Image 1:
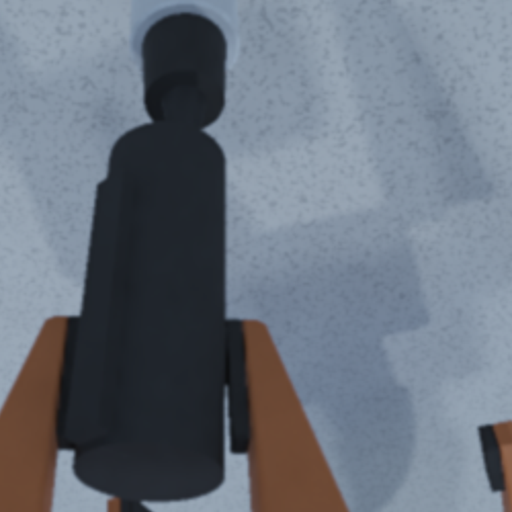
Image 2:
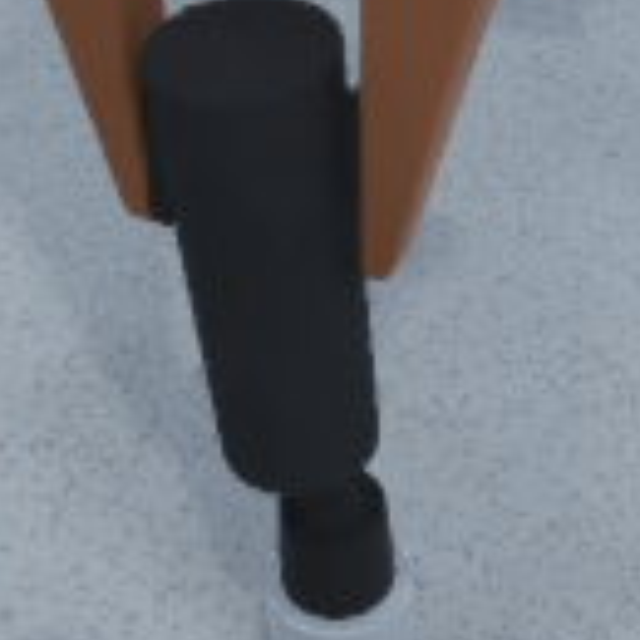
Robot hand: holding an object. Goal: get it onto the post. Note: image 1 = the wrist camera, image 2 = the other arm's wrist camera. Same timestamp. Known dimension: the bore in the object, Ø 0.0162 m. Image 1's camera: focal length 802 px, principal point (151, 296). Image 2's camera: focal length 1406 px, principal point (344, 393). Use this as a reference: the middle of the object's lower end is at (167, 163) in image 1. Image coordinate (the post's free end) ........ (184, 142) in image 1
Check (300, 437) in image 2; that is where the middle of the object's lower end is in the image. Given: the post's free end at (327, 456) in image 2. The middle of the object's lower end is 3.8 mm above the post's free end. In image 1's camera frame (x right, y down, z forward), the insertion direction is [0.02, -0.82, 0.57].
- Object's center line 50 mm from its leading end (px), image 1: (150, 444)
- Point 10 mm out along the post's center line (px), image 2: (322, 400)
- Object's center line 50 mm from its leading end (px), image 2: (247, 84)
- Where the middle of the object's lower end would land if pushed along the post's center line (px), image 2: (302, 457)
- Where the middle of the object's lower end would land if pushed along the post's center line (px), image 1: (167, 147)
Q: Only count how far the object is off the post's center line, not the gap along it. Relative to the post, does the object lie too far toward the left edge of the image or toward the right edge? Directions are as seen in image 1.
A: It lies too far toward the left edge.
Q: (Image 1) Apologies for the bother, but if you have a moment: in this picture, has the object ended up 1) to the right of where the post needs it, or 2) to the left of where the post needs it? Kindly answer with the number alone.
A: 2
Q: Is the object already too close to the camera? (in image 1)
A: No
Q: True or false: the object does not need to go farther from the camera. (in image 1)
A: True
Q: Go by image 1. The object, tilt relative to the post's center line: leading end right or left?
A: Right
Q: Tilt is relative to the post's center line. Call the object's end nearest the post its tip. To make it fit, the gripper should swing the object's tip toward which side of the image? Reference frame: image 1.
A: Left
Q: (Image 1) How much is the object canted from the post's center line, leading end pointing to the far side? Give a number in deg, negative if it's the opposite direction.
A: 0
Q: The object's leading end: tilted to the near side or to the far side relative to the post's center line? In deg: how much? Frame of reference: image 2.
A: Near side, 1°
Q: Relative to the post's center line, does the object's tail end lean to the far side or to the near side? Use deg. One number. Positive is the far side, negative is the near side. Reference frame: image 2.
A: 1
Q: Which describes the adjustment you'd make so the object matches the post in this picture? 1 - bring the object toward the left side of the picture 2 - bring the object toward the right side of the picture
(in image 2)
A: 2
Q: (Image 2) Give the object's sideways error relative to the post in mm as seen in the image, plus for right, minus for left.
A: -3.0 mm
